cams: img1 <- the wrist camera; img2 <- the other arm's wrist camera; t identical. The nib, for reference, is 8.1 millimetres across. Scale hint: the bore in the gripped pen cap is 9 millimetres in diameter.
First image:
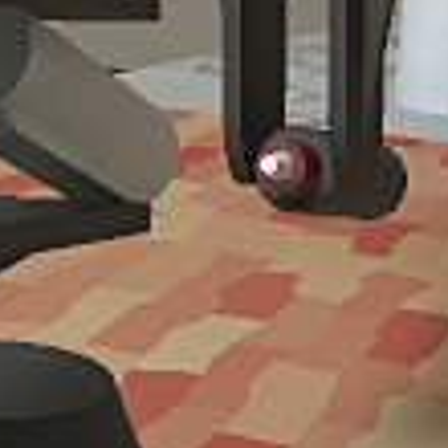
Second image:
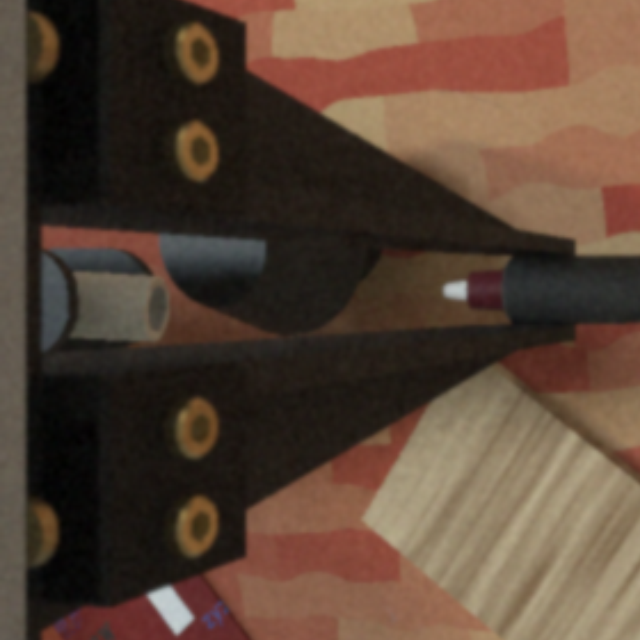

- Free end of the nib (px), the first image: (268, 164)
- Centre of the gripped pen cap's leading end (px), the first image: (126, 157)
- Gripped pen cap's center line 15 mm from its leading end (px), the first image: (63, 115)
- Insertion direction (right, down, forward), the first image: [0.24, 0.10, 0.97]
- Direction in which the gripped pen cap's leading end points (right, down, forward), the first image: [0.29, 0.32, 0.90]
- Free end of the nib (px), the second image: (446, 290)
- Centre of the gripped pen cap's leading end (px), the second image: (157, 308)
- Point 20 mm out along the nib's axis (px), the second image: (343, 291)
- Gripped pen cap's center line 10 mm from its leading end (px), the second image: (102, 305)
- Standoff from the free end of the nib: 58.3 mm
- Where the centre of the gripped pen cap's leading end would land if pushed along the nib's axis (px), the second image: (450, 307)
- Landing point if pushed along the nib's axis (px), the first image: (289, 180)

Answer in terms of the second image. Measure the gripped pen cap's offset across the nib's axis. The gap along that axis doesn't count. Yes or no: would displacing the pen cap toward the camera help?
Yes

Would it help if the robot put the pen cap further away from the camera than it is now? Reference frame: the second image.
No

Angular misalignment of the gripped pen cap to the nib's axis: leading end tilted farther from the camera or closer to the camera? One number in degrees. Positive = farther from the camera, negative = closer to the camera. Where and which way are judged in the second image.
13
